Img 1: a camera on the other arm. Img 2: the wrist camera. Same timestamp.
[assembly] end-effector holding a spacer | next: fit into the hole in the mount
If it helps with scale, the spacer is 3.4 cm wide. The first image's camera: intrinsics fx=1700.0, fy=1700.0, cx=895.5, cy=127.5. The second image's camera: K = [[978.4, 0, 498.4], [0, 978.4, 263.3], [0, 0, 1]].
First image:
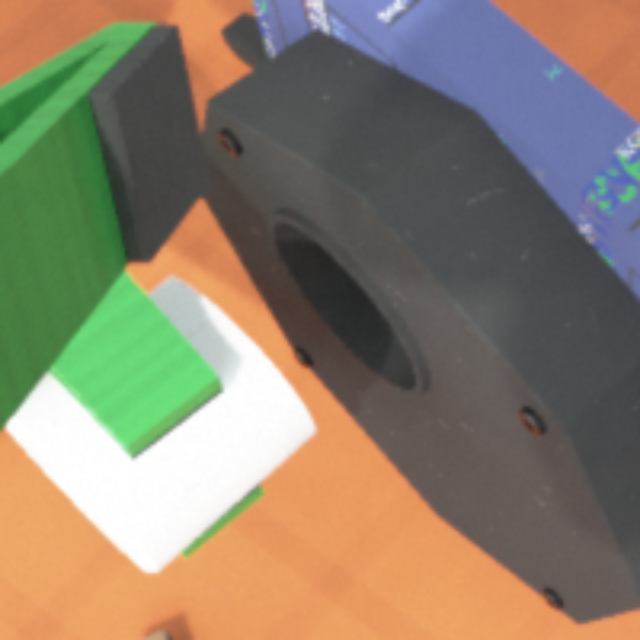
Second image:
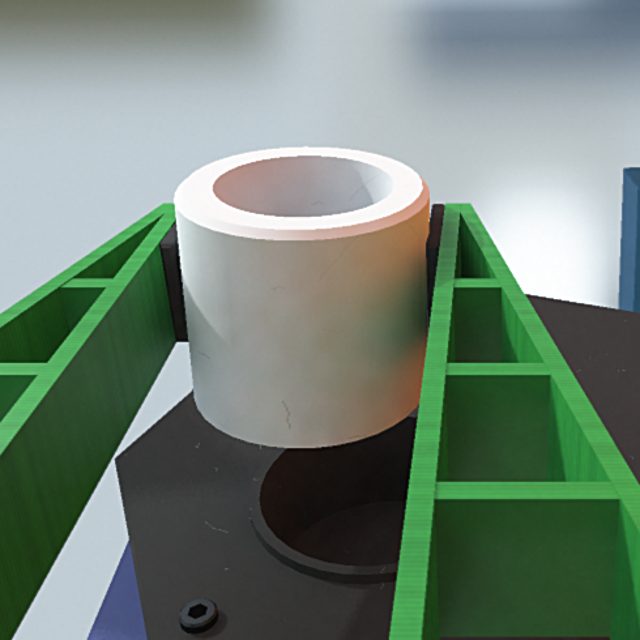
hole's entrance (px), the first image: (344,308)
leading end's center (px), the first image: (241,356)
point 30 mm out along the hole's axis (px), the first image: (194,423)
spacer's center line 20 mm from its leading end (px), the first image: (137,443)
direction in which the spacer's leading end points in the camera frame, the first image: [0.63, -0.61, 0.48]
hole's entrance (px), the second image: (377,482)
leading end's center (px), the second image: (312,381)
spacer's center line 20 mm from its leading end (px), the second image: (307,259)
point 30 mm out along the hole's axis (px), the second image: (365,317)
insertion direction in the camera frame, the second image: [0.00, 0.89, 0.45]
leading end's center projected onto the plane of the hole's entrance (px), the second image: (323,482)
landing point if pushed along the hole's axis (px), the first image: (338,283)
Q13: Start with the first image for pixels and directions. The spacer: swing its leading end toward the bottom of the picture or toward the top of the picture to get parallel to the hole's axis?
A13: down
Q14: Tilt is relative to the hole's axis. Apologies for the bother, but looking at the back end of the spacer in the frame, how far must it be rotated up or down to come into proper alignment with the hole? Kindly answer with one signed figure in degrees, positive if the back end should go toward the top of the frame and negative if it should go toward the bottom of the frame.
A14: +3°
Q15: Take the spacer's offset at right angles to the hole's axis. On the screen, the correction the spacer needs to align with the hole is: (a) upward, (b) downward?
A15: (b) downward
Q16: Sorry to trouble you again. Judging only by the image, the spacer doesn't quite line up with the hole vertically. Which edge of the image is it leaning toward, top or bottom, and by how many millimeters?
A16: Top, 3.8 mm
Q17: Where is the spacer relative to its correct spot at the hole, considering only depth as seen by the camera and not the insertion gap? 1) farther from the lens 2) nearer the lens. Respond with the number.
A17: 2
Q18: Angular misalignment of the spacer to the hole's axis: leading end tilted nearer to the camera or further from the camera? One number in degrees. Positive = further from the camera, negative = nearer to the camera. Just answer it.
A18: -1
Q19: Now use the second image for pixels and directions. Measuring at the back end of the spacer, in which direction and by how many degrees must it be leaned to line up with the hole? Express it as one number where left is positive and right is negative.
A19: +3°
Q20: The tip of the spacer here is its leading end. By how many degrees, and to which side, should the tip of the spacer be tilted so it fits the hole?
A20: 3° to the right
